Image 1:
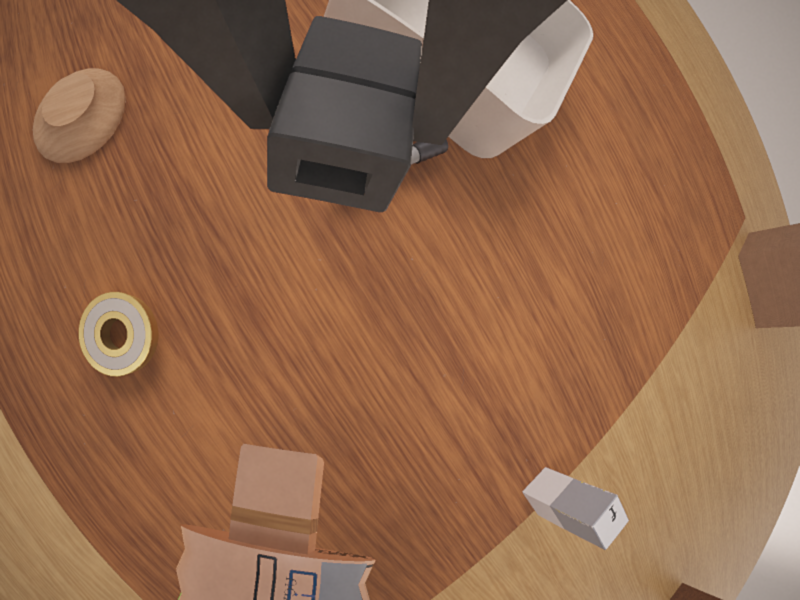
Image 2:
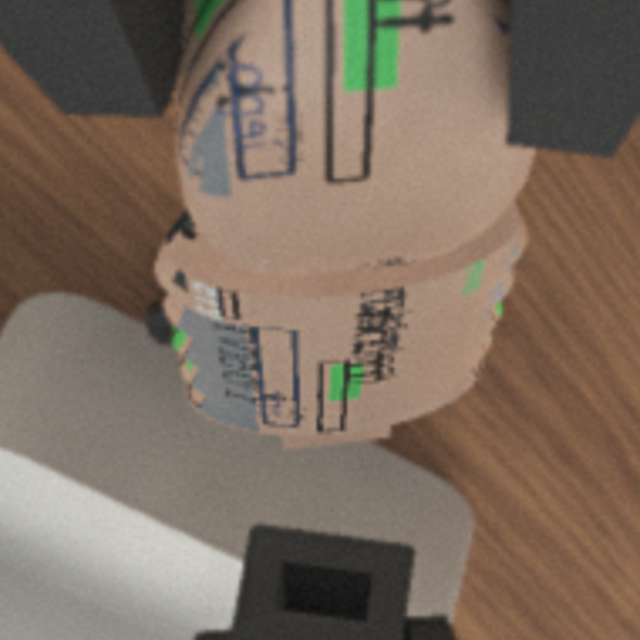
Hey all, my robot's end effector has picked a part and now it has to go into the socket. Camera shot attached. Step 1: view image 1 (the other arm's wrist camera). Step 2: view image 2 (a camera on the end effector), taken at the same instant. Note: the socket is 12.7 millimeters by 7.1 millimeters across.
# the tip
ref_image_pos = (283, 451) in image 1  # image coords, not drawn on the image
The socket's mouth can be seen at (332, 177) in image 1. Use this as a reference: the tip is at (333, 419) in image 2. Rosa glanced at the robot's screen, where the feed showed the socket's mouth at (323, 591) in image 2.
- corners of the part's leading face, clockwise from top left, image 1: (243, 443), (316, 454), (322, 458), (255, 449)
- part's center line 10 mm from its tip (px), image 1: (275, 519)
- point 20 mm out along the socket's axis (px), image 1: (312, 287)
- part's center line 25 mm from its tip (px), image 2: (337, 330)
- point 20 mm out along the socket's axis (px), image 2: (322, 528)
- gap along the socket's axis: 44.7 mm
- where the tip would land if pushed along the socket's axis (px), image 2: (332, 583)
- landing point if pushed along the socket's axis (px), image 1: (325, 180)
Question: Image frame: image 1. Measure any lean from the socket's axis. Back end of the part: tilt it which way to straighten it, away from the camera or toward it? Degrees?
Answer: Away from the camera, 11°
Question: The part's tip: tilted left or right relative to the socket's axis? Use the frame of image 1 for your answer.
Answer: right
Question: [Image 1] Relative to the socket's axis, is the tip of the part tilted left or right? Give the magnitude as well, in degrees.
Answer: right, 2°
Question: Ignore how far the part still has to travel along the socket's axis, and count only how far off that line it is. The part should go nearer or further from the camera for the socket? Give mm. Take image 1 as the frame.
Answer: Nearer, 1.3 mm.
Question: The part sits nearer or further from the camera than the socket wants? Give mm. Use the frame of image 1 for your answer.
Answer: Further, 1.3 mm.
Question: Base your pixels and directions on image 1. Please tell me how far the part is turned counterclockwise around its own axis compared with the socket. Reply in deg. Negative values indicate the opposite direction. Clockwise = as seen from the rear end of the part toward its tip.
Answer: 16
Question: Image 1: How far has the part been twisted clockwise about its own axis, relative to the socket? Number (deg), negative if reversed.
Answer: -16
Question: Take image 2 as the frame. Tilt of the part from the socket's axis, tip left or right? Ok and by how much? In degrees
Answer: left, 1°
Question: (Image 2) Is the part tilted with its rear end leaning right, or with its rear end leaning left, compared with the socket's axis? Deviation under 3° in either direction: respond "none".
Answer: none
